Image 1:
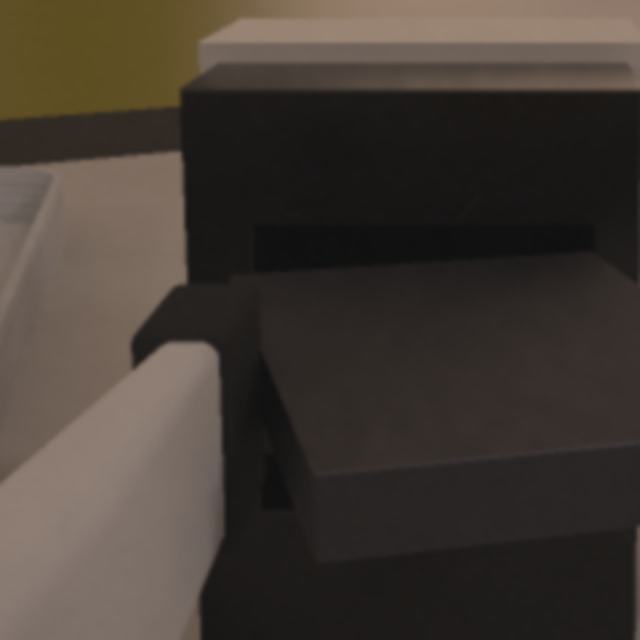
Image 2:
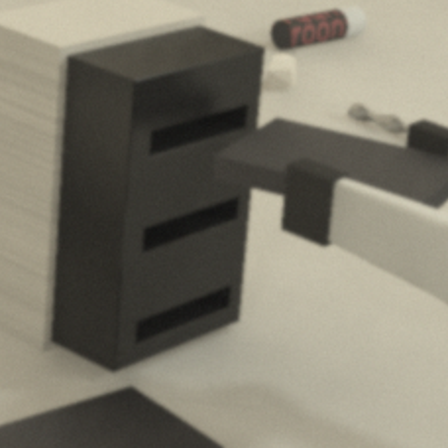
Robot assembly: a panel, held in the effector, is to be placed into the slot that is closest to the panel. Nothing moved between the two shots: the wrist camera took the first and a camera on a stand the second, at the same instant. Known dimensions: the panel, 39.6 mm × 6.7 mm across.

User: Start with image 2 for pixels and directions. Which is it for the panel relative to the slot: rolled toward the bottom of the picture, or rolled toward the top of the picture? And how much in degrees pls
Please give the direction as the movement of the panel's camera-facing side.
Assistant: 0°

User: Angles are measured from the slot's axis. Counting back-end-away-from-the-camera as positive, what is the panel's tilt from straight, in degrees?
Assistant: 14 degrees

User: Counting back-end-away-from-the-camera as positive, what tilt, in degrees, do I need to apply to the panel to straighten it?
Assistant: -14 degrees

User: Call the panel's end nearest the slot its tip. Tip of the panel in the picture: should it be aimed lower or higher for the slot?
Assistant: higher

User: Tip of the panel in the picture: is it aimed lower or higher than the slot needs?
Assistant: lower
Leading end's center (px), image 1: (416, 293)
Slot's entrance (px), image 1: (423, 256)
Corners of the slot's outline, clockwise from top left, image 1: (252, 226), (593, 226), (592, 286), (254, 286)
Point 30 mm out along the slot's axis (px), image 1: (406, 328)
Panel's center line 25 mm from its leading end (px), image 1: (472, 359)
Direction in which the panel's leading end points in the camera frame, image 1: [-0.27, -0.17, 0.95]
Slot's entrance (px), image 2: (200, 130)
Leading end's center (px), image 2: (244, 146)
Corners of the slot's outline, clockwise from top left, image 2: (151, 132), (248, 104), (246, 128), (149, 156)
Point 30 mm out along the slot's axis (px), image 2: (281, 161)
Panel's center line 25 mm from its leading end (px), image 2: (327, 166)
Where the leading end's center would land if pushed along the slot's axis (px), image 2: (200, 129)
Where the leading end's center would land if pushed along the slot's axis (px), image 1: (424, 256)
